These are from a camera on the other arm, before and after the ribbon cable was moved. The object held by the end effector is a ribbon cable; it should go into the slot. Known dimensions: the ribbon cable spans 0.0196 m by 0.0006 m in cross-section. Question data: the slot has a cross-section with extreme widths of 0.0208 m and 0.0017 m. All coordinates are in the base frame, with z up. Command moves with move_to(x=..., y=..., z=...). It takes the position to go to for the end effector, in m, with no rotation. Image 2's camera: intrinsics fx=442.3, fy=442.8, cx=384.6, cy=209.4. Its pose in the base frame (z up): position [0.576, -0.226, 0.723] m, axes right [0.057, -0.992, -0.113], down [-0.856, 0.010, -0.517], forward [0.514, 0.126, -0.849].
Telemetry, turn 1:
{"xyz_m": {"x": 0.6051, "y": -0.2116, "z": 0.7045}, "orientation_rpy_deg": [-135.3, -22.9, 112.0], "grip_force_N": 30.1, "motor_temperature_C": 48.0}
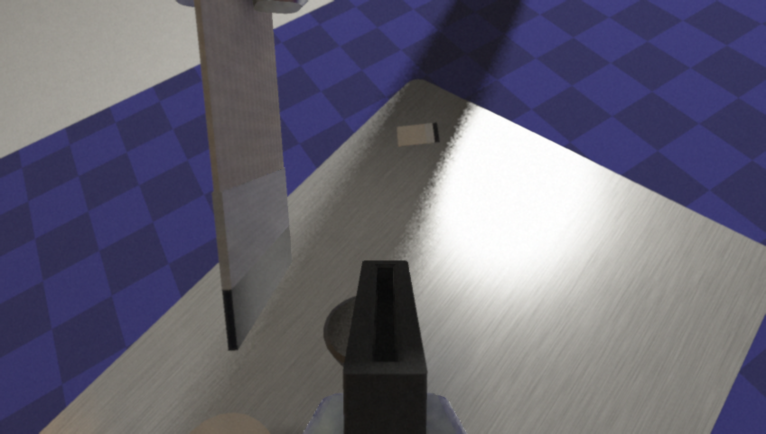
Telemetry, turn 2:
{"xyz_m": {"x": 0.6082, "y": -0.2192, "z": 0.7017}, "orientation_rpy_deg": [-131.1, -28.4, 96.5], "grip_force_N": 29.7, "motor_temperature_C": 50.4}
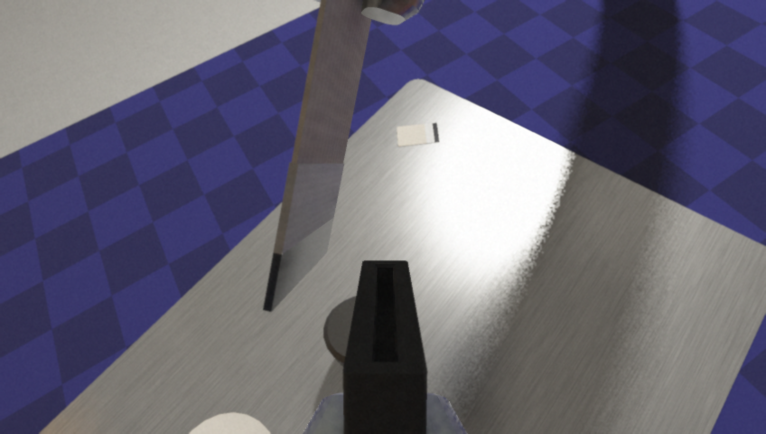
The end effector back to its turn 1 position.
move_to(x=0.6051, y=-0.2116, z=0.7045)
